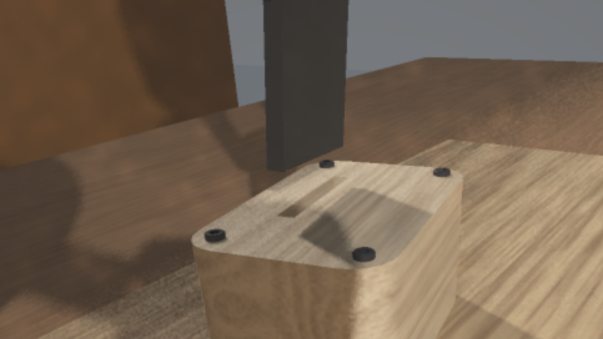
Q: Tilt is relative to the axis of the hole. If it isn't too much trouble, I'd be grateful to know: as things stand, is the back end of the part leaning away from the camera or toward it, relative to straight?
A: Away
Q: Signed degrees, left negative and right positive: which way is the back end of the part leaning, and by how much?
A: +5.0°
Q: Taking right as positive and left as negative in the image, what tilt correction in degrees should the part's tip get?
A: 5.0°
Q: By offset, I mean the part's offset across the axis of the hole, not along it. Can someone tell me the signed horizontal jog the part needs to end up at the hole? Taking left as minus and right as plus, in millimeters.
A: +1.0 mm
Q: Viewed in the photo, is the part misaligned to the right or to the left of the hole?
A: Left
